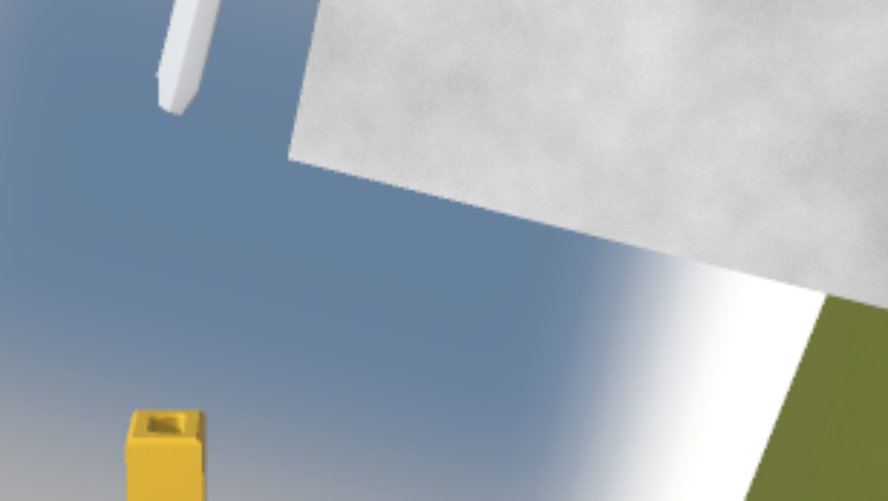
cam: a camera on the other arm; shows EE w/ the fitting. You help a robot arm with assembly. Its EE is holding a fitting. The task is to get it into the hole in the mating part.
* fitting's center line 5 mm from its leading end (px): [189, 28]

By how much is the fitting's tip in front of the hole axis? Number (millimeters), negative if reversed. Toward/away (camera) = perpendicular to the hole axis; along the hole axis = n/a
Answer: 3.8

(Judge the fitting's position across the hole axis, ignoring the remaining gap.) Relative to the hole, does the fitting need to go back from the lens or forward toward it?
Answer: Back from the lens, 3.8 mm.

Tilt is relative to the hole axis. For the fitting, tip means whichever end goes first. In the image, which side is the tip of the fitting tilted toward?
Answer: Left

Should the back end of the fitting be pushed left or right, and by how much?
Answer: Left, 15°
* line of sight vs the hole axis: 75 degrees
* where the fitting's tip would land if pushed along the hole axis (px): [175, 438]

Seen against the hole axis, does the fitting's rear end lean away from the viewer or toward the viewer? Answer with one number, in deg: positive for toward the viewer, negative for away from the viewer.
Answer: 1
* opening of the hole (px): [166, 423]
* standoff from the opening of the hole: 20.9 mm

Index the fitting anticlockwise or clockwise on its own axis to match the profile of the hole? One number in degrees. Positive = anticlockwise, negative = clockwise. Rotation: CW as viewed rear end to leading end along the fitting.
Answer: -22
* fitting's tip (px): [169, 109]
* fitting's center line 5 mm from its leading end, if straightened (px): [168, 25]
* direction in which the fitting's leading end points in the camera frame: [-0.27, 0.89, 0.36]
